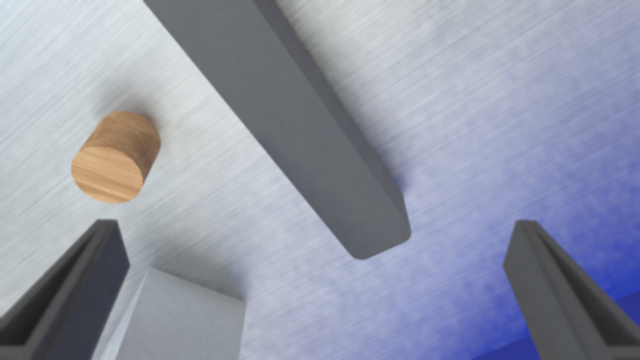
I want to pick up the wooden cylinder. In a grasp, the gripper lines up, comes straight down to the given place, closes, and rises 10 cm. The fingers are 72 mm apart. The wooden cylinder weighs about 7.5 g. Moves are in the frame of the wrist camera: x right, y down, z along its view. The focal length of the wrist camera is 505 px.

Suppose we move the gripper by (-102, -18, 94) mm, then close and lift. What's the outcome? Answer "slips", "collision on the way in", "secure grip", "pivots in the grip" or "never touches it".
collision on the way in

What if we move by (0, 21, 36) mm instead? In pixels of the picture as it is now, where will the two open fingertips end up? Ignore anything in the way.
(178, 306) and (456, 306)

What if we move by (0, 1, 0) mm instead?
(124, 249) and (508, 249)

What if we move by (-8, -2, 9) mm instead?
(103, 229) and (455, 230)
